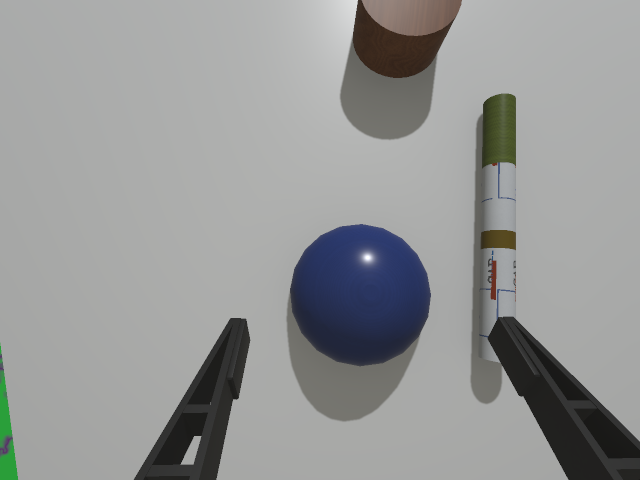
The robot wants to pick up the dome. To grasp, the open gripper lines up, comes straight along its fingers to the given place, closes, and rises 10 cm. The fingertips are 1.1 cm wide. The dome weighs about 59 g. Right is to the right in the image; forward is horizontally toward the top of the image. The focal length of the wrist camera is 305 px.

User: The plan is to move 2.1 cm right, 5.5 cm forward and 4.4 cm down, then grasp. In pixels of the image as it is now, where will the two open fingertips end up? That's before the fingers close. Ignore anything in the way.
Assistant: (312, 205) and (471, 205)

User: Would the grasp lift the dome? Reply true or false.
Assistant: false

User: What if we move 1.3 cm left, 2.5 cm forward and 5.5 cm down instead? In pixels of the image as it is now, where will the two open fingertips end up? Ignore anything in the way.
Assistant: (247, 267) and (401, 267)

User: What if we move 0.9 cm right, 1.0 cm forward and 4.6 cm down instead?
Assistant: (288, 296) and (454, 295)
